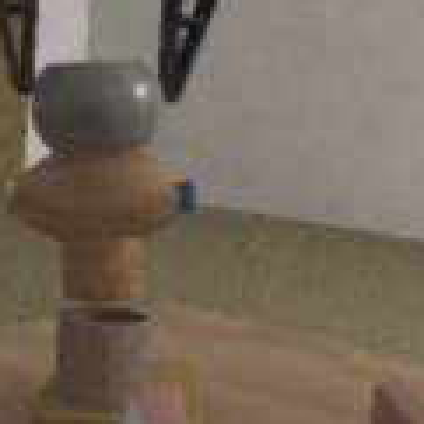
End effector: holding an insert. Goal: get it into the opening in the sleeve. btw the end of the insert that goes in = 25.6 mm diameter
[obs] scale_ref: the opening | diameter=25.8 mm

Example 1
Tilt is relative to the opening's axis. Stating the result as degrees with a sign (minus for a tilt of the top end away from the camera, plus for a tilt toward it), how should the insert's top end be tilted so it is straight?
-5°

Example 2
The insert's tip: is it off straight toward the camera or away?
Away, by 5°.

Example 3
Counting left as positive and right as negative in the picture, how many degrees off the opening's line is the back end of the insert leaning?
4°
